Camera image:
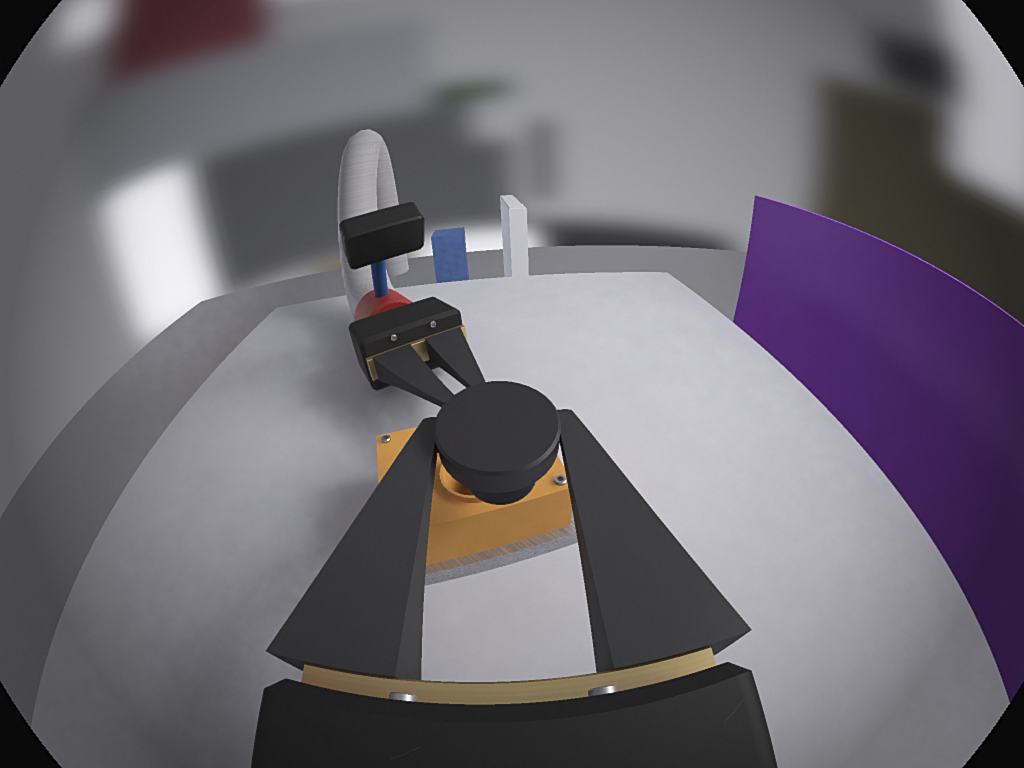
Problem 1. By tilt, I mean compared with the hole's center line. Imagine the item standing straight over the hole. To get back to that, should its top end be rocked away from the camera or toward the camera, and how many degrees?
Away from the camera, 7 degrees.
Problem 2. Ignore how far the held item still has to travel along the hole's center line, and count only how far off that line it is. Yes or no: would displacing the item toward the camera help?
No
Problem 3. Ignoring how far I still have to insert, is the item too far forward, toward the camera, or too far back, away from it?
It's too far forward.
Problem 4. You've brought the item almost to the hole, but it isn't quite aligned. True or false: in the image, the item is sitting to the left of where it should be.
False
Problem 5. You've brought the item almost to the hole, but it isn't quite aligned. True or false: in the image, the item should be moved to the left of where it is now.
True
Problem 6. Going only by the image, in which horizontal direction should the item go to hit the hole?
Leftward
